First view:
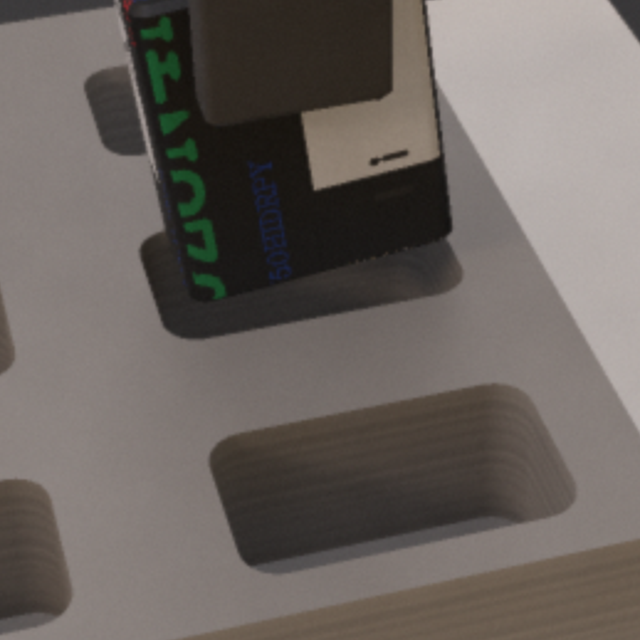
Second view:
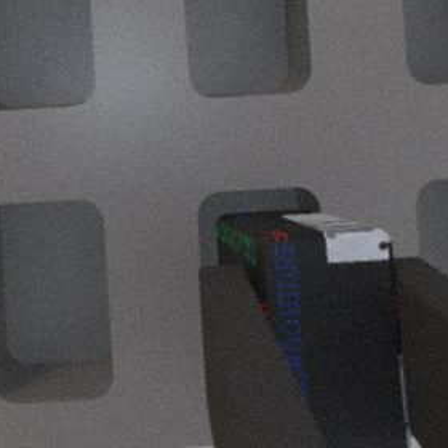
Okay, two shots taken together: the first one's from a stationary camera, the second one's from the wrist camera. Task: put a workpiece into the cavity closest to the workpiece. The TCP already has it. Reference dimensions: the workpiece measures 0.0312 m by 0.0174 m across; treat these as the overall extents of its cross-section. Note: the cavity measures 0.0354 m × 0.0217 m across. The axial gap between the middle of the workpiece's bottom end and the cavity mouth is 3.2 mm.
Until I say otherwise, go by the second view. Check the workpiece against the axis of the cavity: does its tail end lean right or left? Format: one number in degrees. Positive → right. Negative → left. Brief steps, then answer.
Leading end at (271, 302)
30 mm back along its center line: (318, 343)
If it were straight, that would be at (313, 365)
The difference has a component of 5.0 px right
At about 7.48 px/mm, that's 5.0 / 7.48 = 0.7 mm
Its tail end leans asin(0.7 / 30) = 1° that way, so its leading end points left
Answer: 1

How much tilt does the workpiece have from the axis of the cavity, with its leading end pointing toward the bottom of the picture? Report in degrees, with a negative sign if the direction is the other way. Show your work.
Leading end at (271, 302)
30 mm back along its center line: (318, 343)
If it were straight, that would be at (313, 365)
The difference has a component of 21.3 px toward the top of the picture
At about 7.45 px/mm, that's 21.3 / 7.45 = 2.9 mm
Its tail end leans asin(2.9 / 30) = 6° that way, so its leading end points toward the bottom of the picture
Answer: 6

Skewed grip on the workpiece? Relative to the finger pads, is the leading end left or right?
left

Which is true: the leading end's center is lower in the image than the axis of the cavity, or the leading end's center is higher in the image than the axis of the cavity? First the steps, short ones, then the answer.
Leading end at (271, 302), cavity at (264, 290)
Gap along the axis ≈ 3.2 mm
Pushed straight in, it lands at (268, 297)
Its miss has a component of 7.2 px toward the bottom of the picture
Scale that way ≈ 5.71 px/mm
Offset = 7.2 / 5.71 = 1.3 mm
Answer: lower
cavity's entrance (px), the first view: (299, 261)
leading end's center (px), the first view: (308, 233)
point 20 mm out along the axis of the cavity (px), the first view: (292, 116)
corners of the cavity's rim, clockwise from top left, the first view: (132, 235), (418, 184), (473, 288), (169, 345)
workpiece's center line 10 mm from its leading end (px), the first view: (295, 162)
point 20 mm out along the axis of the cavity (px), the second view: (287, 325)
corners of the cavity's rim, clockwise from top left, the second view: (196, 192), (319, 185), (332, 388), (208, 394)
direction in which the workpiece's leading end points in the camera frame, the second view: [0.01, 0.11, 0.99]
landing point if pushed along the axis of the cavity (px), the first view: (309, 256)
